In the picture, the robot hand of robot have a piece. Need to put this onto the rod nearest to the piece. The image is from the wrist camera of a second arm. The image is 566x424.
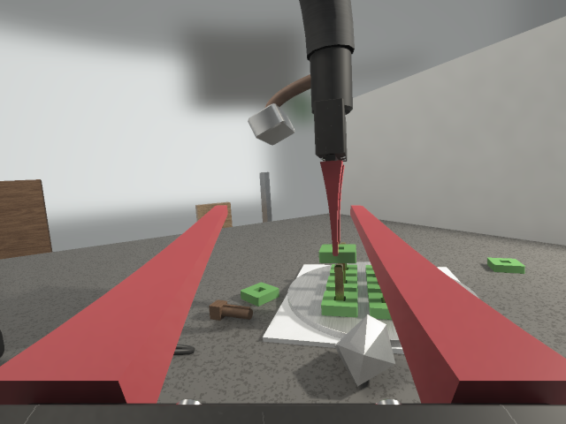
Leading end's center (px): (338, 258)
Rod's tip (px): (338, 264)
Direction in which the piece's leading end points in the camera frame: [0.05, 1.00, 0.08]
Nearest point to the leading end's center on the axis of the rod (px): (338, 257)
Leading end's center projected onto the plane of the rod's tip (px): (338, 265)

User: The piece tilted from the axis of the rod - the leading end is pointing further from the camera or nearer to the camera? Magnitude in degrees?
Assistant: 2° nearer

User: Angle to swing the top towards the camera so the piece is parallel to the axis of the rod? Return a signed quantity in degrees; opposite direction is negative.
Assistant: 2

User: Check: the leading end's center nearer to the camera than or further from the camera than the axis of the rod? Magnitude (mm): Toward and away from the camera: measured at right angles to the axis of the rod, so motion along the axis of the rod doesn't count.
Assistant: Can't tell exactly from this view: somewhere between 14.0 mm nearer and 1.0 mm further. A closer look or another angle would help.
